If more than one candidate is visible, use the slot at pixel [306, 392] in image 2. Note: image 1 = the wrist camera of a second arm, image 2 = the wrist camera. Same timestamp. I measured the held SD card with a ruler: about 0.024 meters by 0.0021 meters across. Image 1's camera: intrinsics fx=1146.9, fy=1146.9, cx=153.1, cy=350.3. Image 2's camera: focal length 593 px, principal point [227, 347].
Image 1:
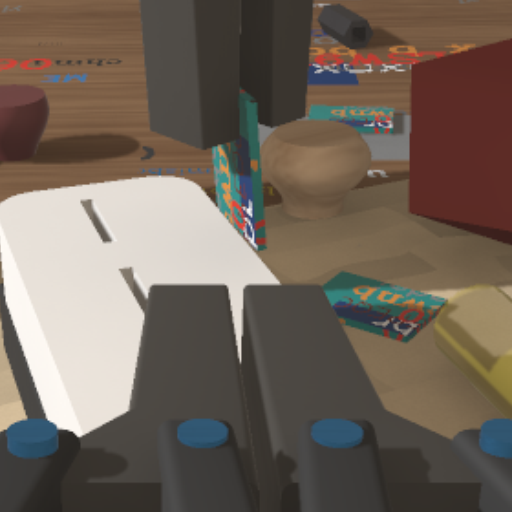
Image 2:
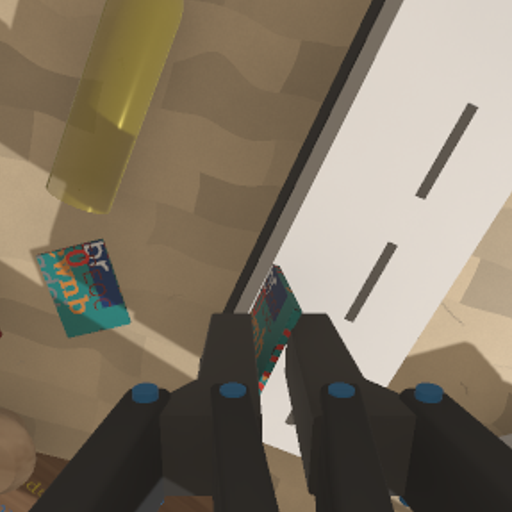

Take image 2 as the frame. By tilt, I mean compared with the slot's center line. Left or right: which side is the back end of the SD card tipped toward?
Right
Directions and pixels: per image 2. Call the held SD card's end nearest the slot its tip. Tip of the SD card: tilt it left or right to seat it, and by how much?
Right by 4°
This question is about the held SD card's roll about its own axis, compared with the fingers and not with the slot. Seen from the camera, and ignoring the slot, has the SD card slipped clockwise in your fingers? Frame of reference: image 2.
Yes
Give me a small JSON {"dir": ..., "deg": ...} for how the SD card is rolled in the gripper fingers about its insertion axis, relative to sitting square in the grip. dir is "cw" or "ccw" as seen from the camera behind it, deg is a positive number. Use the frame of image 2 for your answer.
{"dir": "cw", "deg": 23}
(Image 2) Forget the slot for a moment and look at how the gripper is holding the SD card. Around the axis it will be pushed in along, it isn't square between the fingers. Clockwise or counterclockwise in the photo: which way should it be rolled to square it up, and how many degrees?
counterclockwise, 23 degrees
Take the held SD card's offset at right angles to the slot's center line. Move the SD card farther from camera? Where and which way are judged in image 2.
Yes
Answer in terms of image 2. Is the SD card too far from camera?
No
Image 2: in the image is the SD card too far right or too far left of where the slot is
too far left
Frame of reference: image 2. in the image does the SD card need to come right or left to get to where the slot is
right
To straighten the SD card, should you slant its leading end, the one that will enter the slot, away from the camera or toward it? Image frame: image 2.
away
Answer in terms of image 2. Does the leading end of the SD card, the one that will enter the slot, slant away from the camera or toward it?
toward
